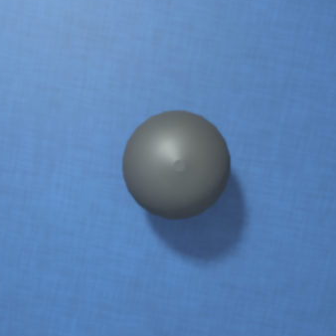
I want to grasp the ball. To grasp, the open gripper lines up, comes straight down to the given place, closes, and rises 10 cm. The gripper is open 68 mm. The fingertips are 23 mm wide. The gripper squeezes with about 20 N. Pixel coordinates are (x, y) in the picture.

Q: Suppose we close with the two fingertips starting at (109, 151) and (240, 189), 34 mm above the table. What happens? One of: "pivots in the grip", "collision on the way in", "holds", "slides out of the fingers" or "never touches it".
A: holds
